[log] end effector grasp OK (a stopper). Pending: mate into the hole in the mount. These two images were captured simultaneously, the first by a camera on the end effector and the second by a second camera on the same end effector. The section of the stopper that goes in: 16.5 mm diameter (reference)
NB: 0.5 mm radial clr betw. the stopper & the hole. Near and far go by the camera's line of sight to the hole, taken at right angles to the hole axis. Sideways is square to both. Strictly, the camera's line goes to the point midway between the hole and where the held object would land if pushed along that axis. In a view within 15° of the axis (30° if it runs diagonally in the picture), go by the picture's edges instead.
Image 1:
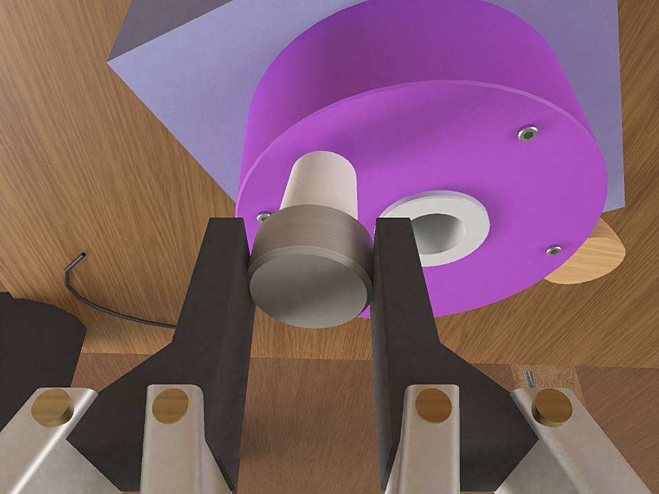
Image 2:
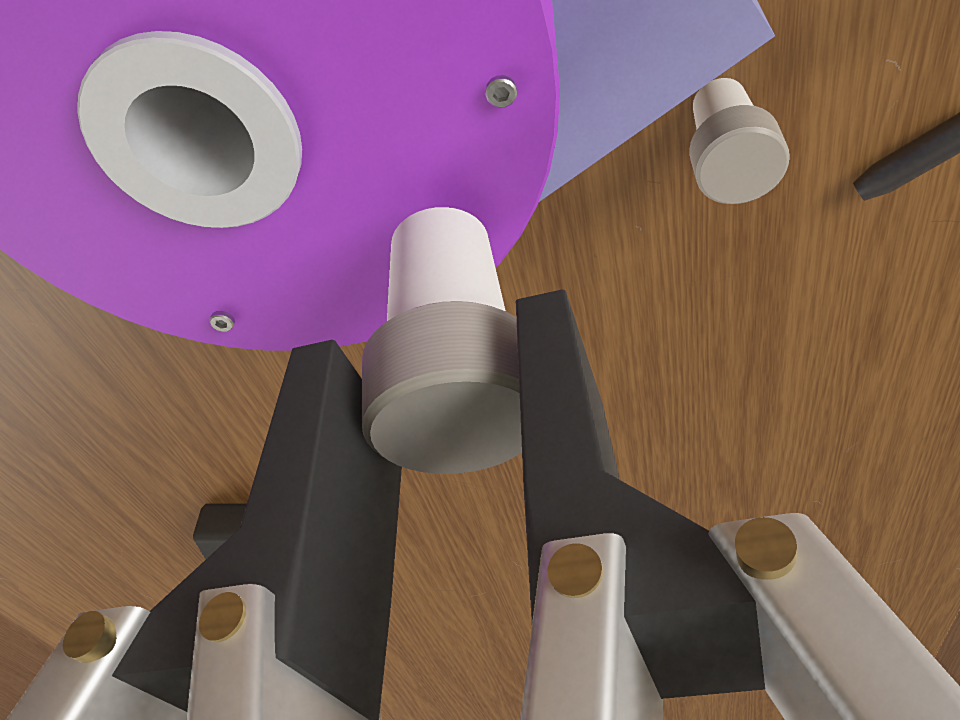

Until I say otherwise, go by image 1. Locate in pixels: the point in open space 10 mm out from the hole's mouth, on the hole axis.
[436, 266]

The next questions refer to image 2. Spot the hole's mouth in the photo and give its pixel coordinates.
[190, 144]

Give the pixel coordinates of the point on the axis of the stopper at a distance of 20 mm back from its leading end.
[449, 349]

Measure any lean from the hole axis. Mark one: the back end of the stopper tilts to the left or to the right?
right

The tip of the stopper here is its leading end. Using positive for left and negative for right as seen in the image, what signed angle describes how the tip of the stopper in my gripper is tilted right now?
8°

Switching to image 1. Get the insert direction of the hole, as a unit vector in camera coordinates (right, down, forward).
[-0.01, -0.80, 0.60]

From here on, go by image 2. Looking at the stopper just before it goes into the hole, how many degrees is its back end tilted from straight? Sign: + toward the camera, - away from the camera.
-2°

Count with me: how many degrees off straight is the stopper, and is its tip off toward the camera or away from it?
2 degrees, toward the camera.

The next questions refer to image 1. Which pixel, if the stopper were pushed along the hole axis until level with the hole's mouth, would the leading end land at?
[323, 168]

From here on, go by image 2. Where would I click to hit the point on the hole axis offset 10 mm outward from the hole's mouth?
[169, 186]

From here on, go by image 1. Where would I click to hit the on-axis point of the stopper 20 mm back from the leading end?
[315, 242]

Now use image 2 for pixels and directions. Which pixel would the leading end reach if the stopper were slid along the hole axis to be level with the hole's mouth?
[441, 232]

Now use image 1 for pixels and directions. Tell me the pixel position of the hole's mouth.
[431, 235]

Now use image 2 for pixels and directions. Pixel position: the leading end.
[440, 244]

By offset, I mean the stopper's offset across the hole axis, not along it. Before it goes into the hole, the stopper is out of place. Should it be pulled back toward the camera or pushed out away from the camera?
Pulled back

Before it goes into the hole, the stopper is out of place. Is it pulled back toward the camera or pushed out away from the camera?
Pushed out

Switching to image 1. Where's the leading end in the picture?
[323, 177]

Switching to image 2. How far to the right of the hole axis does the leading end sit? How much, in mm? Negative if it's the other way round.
+37.0

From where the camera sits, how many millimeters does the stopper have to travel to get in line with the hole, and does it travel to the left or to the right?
37.0 mm, to the left
